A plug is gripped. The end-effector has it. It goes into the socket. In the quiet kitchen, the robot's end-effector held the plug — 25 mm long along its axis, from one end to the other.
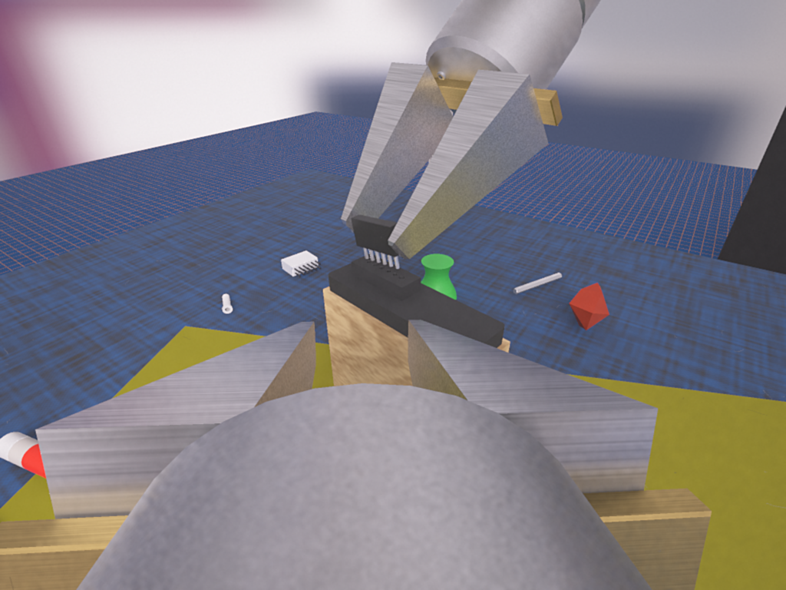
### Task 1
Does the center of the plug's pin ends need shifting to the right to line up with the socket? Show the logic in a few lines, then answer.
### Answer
Lower end at [381, 262], socket at [385, 269]
Gap along the axis ≈ 2.1 mm
Pushed straight in, it lands at [381, 266]
Its miss has a component of 3.0 px to the left
Scale that way ≈ 1.83 px/mm
Offset = 3.0 / 1.83 = 1.6 mm
=> yes
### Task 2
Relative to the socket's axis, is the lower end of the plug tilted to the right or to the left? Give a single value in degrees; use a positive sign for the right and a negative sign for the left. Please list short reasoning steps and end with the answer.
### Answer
Lower end at [381, 262]
20 mm back along its center line: [375, 228]
If it were straight, that would be at [380, 229]
The difference has a component of 5.5 px to the left
At about 1.91 px/mm, that's 5.5 / 1.91 = 2.9 mm
Its top leans asin(2.9 / 20) = 8° that way, so its lower end points to the right
=> 8
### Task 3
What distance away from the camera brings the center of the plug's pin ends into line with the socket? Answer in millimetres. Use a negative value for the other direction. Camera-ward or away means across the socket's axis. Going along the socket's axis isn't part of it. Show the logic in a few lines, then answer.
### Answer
Lower end at [381, 262], socket at [385, 269]
Gap along the axis ≈ 2.1 mm
Pushed straight in, it lands at [381, 266]
Its miss has a component of 3.0 px further from the camera
Scale that way ≈ 0.89 px/mm
Offset = 3.0 / 0.89 = 3.4 mm
=> -3.4
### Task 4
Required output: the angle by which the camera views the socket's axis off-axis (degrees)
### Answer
61
